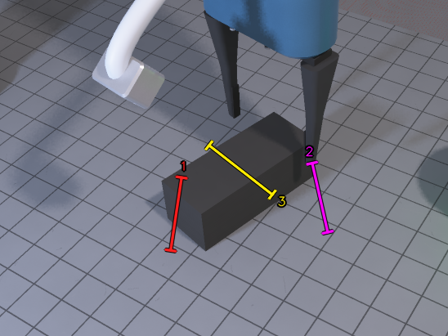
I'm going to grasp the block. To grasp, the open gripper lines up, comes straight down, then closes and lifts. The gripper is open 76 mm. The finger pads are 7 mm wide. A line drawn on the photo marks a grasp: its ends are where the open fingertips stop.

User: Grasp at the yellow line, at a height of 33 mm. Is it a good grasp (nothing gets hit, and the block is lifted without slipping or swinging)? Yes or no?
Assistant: Yes
